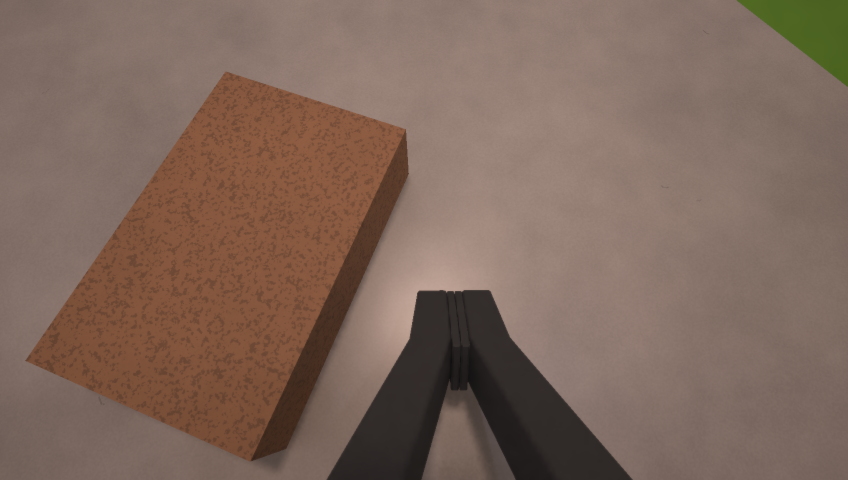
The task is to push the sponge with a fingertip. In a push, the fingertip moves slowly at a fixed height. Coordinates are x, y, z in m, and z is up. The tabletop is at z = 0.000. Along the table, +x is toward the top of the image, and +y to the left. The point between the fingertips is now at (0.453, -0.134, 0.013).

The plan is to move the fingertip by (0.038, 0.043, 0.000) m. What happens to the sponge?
It slides, and turns counterclockwise by about 15° (seen from above).

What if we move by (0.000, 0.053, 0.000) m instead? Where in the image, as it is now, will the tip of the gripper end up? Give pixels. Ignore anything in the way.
(290, 311)

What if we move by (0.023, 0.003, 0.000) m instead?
(444, 244)

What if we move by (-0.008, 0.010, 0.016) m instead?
(422, 327)
